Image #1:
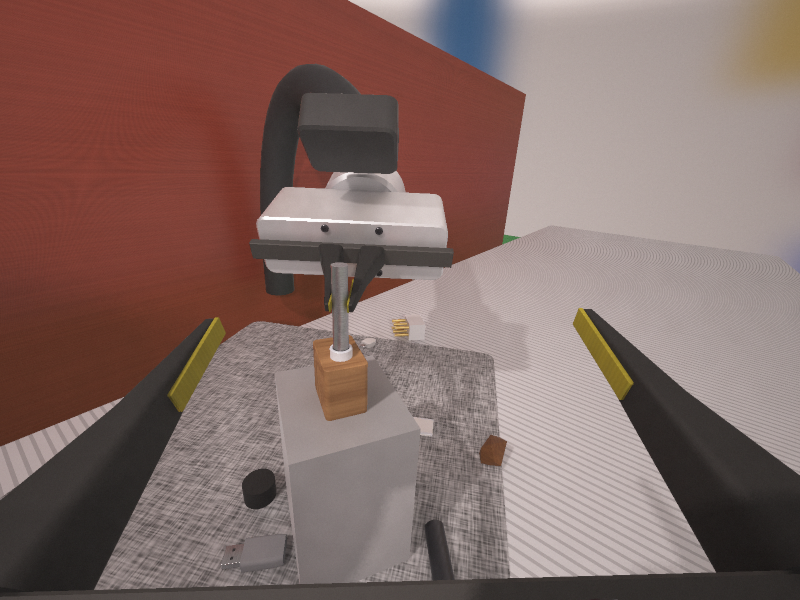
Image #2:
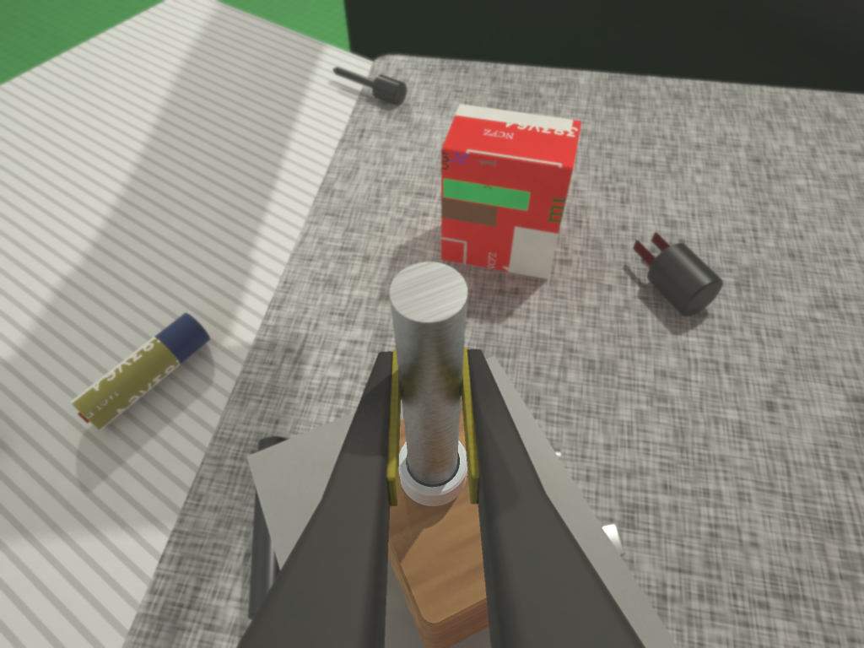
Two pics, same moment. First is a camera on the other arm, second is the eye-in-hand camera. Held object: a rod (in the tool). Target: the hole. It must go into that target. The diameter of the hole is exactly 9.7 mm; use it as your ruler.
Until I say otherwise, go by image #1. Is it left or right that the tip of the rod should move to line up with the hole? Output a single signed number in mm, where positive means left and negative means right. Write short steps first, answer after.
Tip at (341, 346), hole at (341, 347)
Gap along the axis ≈ 0.2 mm
Pushed straight in, it lands at (341, 347)
Its miss has a component of 0.0 px right
Scale that way ≈ 1.8 px/mm
Offset = 0.0 / 1.8 = 0.0 mm
=> 0.0

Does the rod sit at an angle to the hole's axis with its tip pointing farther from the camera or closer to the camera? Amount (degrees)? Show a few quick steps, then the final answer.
Tip at (341, 346)
30 mm back along its center line: (340, 297)
If it were straight, that would be at (340, 297)
The difference has a component of 0.0 px farther from the camera
At about 0.69 px/mm, that's 0.0 / 0.69 = 0.0 mm
Its top leans asin(0.0 / 30) = 0° that way
=> 0°
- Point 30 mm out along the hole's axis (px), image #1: (340, 297)
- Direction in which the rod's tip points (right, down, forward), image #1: [-0.05, 0.93, 0.37]
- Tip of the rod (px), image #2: (432, 460)
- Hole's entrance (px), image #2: (432, 460)
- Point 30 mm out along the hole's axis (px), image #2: (430, 373)
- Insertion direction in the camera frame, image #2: [0.01, 0.58, 0.81]
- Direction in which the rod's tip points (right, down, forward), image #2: [0.01, 0.58, 0.81]
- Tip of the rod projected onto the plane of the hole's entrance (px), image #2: (432, 461)
